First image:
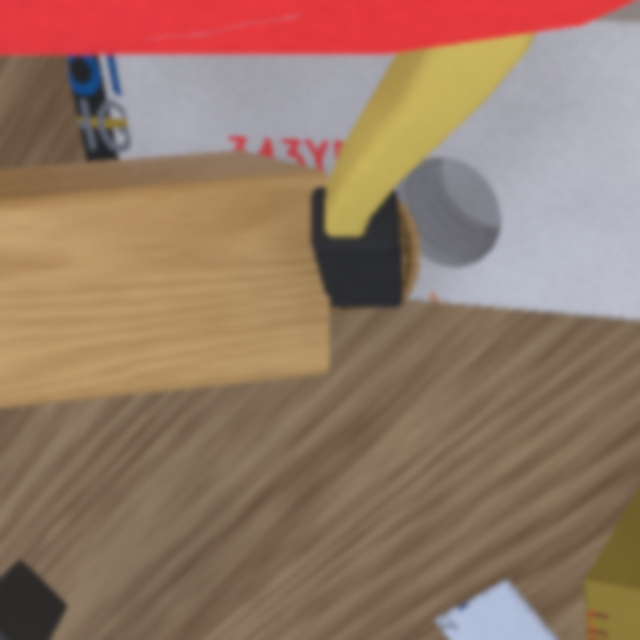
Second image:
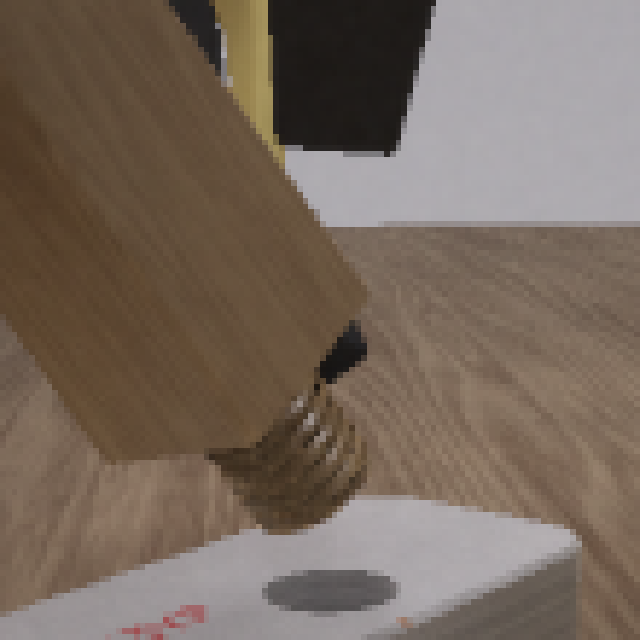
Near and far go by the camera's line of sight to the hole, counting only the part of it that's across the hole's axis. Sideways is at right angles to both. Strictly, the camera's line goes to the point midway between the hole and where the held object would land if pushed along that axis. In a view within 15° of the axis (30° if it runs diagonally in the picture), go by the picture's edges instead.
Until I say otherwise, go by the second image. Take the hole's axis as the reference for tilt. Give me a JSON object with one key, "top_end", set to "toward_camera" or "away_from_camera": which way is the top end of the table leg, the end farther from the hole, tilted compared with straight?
{"top_end": "toward_camera"}
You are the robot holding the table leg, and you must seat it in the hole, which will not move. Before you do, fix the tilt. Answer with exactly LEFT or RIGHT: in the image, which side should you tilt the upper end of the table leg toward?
RIGHT
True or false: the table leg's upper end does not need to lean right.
false
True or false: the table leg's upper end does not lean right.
true
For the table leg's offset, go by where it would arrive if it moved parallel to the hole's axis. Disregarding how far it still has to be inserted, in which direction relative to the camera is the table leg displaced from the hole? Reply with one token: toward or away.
toward
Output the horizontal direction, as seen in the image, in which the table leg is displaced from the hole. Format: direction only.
left
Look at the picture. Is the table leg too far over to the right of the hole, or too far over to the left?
left
